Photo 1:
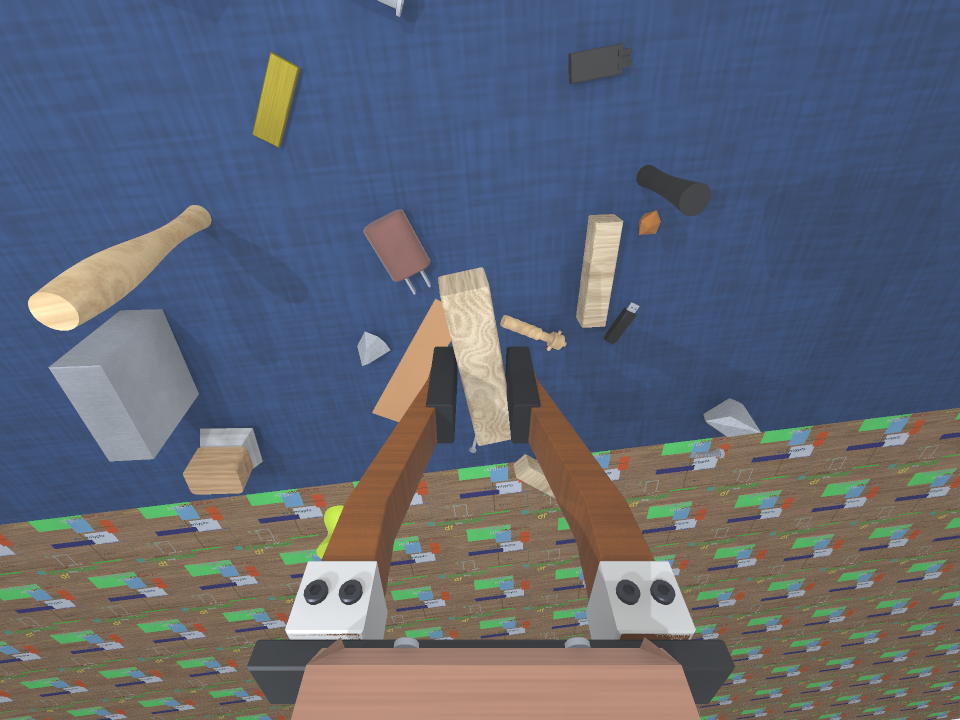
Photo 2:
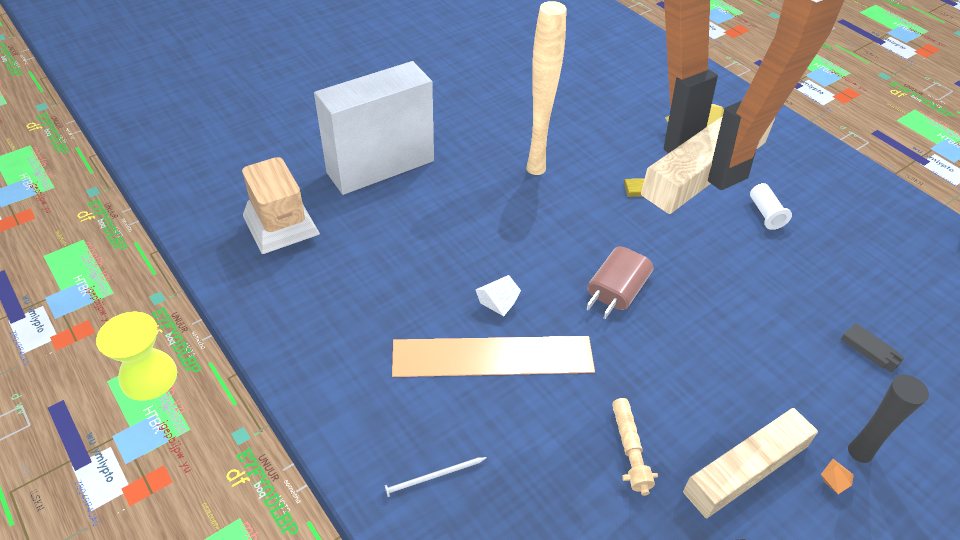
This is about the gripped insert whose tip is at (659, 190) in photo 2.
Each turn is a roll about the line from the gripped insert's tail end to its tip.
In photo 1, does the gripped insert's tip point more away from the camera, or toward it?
Away
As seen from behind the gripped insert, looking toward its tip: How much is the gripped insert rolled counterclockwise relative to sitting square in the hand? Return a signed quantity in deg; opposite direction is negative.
6
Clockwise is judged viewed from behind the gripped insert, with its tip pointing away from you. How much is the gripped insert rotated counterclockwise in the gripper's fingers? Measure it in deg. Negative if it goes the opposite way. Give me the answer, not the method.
6
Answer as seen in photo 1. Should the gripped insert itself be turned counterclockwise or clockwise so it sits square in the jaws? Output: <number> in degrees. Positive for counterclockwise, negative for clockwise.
-6
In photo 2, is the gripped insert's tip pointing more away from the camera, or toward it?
Toward
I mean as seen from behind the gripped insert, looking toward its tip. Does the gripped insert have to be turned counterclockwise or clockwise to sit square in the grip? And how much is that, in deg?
Clockwise, 6°
